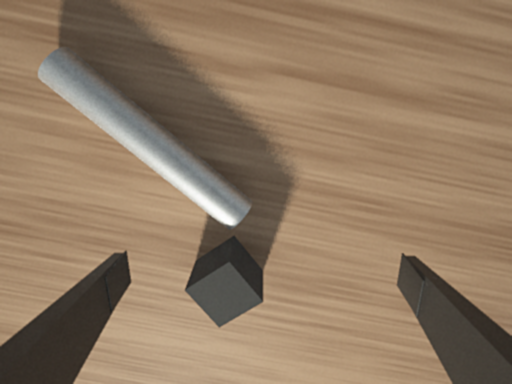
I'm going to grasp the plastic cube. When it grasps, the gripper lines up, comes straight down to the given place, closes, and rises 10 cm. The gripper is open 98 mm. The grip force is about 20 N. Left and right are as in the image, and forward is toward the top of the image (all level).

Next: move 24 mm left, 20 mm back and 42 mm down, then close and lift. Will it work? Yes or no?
No
